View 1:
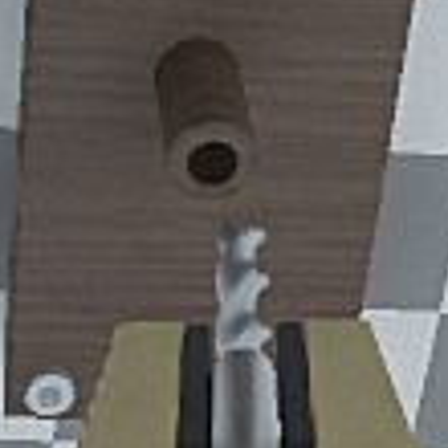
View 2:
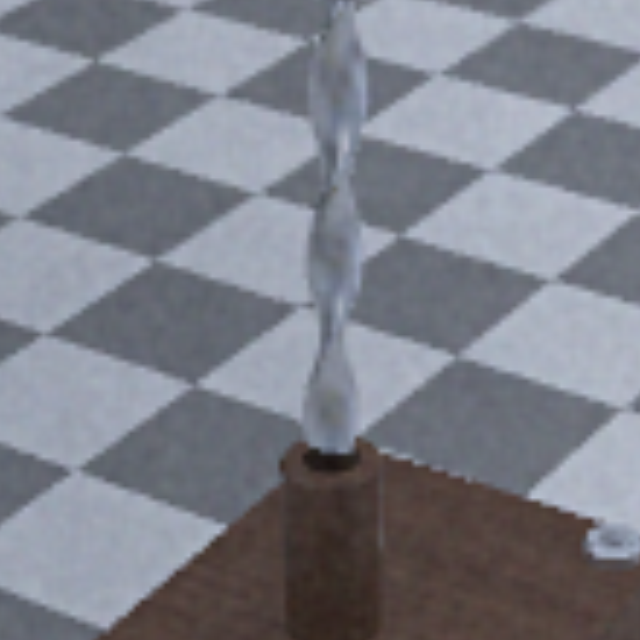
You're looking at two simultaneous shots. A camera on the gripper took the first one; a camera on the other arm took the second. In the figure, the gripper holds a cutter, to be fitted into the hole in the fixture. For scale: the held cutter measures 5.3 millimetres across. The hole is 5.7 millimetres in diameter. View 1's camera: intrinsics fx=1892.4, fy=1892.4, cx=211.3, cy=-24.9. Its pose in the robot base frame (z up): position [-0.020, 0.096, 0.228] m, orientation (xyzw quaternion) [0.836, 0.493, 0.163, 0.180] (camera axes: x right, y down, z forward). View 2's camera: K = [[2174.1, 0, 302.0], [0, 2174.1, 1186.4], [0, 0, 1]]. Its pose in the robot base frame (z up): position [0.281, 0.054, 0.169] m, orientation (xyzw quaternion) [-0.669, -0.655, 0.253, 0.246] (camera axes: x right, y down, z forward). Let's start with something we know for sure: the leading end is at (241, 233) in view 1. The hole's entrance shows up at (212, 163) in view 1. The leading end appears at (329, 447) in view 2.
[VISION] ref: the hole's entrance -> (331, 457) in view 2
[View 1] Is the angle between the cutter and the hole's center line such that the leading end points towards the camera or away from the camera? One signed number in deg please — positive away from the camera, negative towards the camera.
17
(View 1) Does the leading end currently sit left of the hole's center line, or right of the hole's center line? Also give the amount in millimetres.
Right, 1.8 mm
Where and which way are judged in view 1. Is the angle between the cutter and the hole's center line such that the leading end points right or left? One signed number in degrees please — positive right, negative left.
3
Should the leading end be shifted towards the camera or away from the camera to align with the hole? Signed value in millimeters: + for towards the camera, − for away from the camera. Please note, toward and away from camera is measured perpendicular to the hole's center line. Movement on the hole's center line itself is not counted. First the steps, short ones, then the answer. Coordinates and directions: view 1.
View 1: leading end at (241, 233), hole at (212, 163)
View 2: leading end at (329, 447), hole at (331, 457)
Let g be the gap along the axis, d the offset away from view 1's camera, and s the offset to the right in view 1
s ≈ 1.8 mm
In view 1 it looks 7.9 mm out along the axis: 0.55 g + 0.83 d - 0.01 s = 7.9
In view 2 it looks 0.9 mm out along the axis: 0.86 g - 0.48 d - 0.15 s = 0.9
Solving: g = 4.9 mm, d = 6.3 mm
Final answer: 6.3
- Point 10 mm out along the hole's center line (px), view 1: (221, 216)
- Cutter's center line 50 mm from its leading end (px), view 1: (245, 437)
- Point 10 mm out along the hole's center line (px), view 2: (331, 360)
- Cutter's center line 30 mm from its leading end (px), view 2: (338, 90)
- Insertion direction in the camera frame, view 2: [0.02, 0.66, 0.75]
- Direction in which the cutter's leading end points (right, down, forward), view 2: [-0.02, 0.85, 0.53]
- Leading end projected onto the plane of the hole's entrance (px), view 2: (329, 493)
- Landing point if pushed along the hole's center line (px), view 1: (237, 207)
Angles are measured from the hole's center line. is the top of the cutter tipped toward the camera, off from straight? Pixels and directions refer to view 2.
no
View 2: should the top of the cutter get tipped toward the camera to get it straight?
yes
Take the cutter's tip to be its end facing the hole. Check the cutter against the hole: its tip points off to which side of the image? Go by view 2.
Left
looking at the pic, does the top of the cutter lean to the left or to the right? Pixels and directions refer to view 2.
right
